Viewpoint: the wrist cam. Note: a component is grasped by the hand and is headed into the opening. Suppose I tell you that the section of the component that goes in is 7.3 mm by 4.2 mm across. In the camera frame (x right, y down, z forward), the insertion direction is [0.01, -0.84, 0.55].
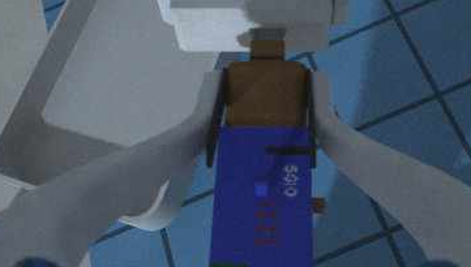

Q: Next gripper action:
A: It's lined up and straight, so slide it straight in.
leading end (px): (267, 45)
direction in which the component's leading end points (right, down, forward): [0.01, -0.84, 0.55]
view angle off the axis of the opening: 54°
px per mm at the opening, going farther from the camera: 2.7
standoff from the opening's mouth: 2.8 mm
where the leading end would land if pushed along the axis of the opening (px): (268, 34)
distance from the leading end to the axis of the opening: 0.0 mm
